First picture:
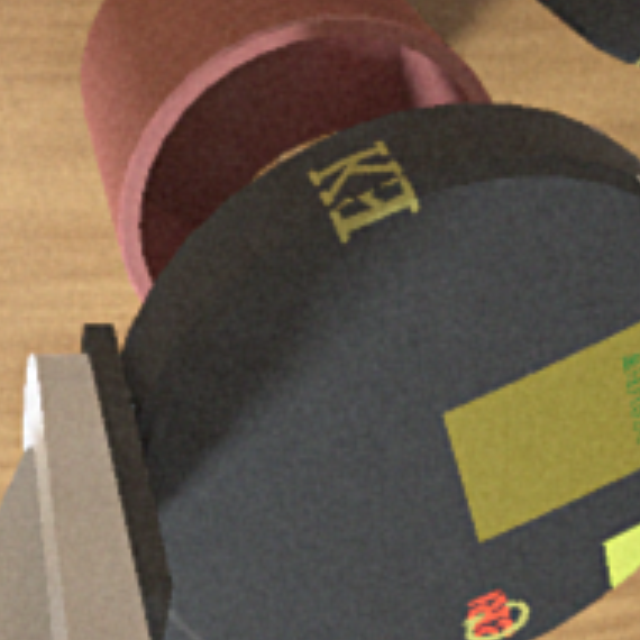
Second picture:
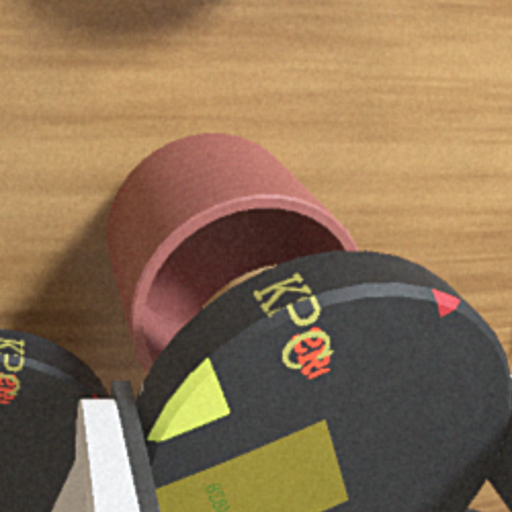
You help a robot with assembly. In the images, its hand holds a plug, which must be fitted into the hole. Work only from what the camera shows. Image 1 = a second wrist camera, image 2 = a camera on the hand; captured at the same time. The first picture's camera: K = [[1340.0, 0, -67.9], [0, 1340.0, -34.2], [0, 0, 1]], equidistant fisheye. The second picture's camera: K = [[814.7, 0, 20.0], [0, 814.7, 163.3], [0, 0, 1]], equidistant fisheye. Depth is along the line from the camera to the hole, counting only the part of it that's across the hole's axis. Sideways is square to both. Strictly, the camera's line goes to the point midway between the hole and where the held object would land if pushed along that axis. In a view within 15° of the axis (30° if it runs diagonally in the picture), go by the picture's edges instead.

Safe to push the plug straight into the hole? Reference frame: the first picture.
Yes. It's lined up and straight, so guide it straight in.
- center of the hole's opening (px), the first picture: (320, 208)
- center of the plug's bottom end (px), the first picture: (353, 267)
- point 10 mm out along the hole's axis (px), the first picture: (349, 261)
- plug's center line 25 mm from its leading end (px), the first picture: (445, 440)
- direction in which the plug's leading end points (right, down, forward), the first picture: [0.00, -0.30, 0.95]
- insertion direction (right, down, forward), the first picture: [0.00, -0.31, 0.95]
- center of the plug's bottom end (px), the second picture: (273, 349)
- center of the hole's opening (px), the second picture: (253, 312)
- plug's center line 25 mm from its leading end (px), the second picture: (331, 455)
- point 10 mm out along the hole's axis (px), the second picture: (271, 344)
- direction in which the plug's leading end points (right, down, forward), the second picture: [-0.02, -0.31, 0.95]
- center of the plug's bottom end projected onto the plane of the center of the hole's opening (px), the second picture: (252, 313)
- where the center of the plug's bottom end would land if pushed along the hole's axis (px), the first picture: (320, 207)
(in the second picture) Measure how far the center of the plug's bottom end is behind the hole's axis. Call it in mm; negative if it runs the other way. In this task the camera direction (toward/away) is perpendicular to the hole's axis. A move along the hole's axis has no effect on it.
0.1
